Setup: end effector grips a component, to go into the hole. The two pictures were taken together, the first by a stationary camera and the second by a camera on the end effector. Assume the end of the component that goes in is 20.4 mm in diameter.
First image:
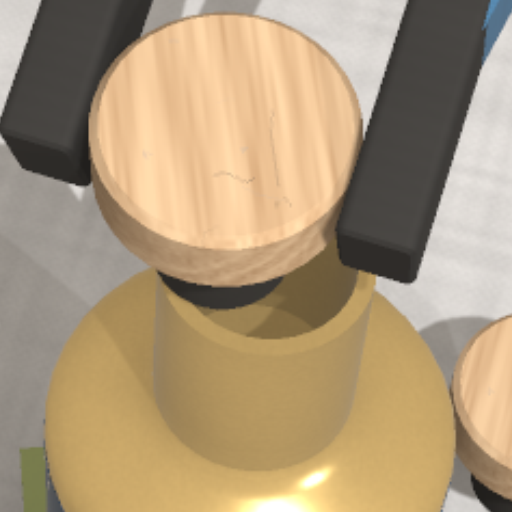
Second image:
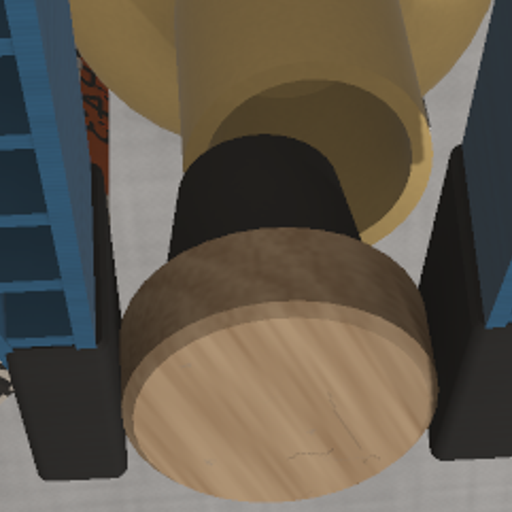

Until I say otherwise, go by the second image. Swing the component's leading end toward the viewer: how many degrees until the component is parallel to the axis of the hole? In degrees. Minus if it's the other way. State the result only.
-6

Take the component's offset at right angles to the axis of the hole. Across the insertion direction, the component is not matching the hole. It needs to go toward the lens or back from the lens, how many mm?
Toward the lens, 0.8 mm.

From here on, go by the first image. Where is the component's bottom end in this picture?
(221, 245)

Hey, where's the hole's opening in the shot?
(267, 260)

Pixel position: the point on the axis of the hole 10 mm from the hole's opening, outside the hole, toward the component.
(272, 212)

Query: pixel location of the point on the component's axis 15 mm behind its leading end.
(223, 183)

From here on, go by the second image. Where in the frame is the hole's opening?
(308, 167)

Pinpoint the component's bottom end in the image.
(258, 195)

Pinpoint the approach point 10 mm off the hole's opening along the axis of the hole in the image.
(317, 230)

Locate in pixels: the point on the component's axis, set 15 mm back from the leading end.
(269, 306)

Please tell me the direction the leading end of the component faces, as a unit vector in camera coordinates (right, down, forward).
[-0.05, -0.79, 0.62]

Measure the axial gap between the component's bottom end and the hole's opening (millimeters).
2.4 mm

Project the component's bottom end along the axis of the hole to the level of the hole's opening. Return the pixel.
(256, 180)

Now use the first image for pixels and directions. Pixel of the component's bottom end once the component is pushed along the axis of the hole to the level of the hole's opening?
(220, 256)
